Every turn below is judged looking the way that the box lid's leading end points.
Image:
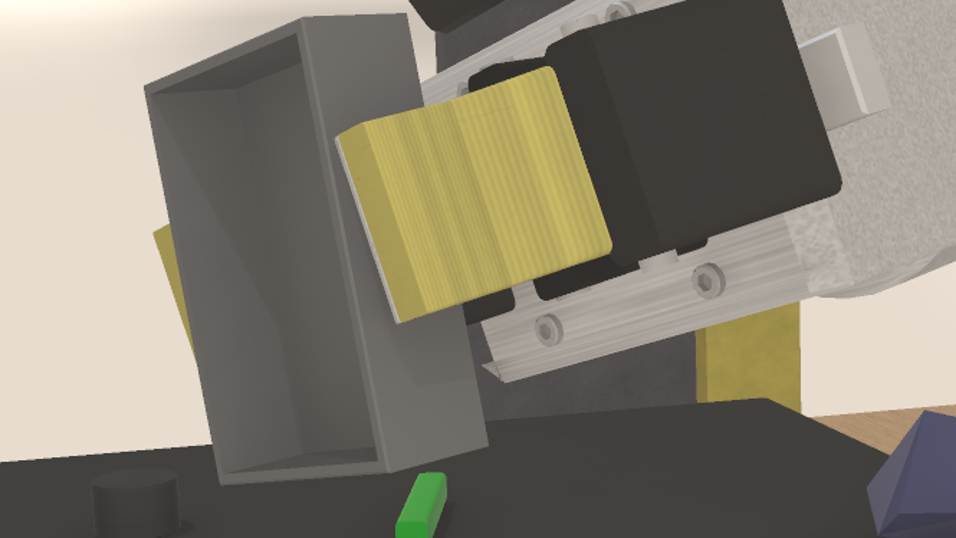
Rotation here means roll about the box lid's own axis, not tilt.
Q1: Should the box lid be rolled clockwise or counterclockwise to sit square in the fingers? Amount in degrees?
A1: 6 degrees clockwise
